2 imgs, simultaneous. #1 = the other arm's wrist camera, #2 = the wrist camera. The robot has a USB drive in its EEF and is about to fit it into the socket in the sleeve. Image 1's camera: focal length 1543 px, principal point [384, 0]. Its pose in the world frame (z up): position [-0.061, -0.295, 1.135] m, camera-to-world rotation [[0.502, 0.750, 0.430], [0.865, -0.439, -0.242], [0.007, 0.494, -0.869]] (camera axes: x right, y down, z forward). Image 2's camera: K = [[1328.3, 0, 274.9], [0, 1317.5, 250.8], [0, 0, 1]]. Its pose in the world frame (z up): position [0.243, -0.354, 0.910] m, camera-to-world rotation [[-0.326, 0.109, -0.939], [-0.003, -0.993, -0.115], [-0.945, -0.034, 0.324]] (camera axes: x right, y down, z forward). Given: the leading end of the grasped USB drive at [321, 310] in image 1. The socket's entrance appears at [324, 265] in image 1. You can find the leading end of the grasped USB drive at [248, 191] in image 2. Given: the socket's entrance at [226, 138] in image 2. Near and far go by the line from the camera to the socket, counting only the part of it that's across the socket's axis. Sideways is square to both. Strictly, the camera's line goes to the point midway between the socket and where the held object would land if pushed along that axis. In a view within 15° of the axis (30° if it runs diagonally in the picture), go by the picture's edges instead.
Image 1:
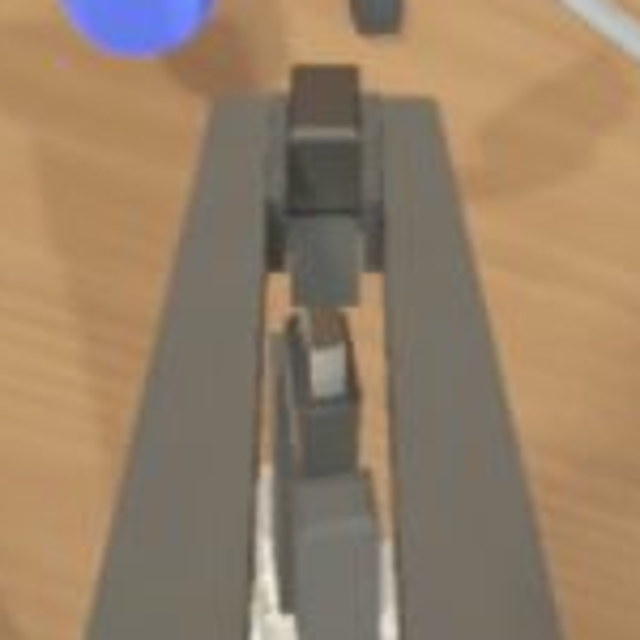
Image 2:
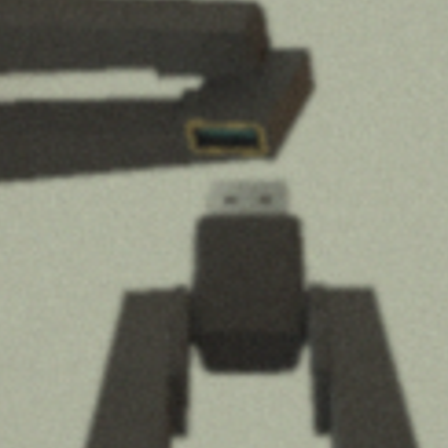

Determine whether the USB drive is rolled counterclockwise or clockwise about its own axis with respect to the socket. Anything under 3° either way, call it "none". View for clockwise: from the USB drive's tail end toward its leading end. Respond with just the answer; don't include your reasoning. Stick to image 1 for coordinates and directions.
Clockwise

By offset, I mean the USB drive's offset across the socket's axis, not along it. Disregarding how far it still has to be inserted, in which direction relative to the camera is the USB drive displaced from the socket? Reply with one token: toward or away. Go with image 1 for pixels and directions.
away

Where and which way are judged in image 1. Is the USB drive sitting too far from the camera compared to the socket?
Yes

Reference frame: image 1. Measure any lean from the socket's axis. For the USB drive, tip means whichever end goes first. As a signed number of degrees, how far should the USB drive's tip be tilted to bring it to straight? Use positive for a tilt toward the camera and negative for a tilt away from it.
-20°

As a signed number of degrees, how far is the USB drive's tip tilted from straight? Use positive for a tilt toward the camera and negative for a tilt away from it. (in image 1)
+20°

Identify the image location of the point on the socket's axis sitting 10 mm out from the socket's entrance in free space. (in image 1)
[324, 330]

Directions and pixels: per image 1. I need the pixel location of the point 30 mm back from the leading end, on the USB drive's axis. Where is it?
[322, 420]

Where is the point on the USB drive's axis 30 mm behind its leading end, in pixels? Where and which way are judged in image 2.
[249, 314]

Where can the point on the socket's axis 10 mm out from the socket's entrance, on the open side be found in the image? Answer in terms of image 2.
[204, 172]

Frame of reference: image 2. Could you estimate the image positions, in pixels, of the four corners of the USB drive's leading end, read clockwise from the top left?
[208, 180], [287, 179], [287, 203], [209, 204]

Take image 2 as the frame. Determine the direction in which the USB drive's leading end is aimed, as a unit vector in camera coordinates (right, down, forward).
[-0.02, -0.59, 0.81]

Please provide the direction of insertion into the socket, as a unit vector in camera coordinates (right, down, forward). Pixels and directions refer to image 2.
[0.31, -0.61, 0.73]

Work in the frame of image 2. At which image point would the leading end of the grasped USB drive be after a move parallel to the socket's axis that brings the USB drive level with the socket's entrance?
[276, 143]

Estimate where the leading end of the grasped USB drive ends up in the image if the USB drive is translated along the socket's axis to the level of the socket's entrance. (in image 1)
[321, 223]

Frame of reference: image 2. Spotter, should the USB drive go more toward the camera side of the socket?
No

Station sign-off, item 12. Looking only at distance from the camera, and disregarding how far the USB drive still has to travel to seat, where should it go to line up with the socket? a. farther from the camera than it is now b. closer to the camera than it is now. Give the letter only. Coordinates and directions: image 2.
a
